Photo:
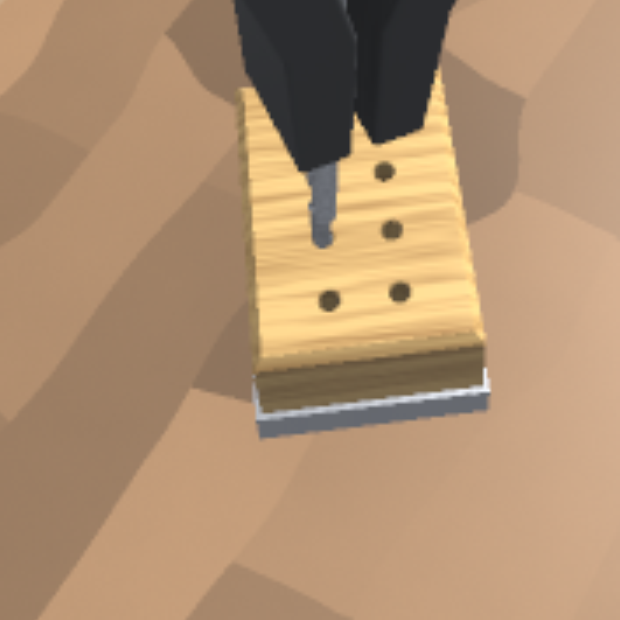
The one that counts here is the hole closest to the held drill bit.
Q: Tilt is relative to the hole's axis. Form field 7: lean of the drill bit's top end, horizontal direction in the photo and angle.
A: Right, 5°

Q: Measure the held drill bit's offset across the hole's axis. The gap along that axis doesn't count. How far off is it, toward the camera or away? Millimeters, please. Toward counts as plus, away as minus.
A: +2 mm

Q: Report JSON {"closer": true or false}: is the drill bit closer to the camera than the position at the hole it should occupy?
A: {"closer": true}

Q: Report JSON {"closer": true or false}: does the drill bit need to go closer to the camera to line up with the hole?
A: {"closer": false}
